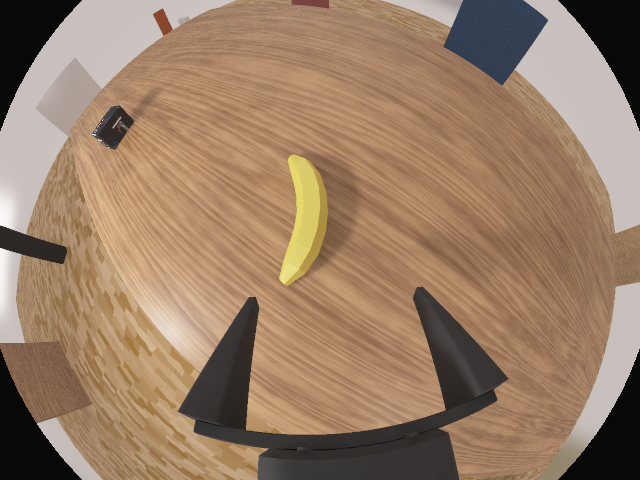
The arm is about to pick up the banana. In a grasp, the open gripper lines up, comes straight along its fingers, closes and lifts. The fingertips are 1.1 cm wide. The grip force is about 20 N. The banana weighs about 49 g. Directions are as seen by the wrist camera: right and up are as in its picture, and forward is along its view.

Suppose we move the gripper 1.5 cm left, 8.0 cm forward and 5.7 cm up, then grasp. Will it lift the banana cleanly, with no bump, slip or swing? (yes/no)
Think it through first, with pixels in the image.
Open fingertips: (266, 216) and (363, 211)
Their height above the table: 0.7 cm
Way in: clear.
The fingers overlap it by 2.8 cm from their tips.
Width at the pads: 2.9 cm
Once gripped, the pads press on it about 5° from head-on.
Weight: about 49 g
Center of mass: (306, 211)
The pads can hold that.
Answer: yes
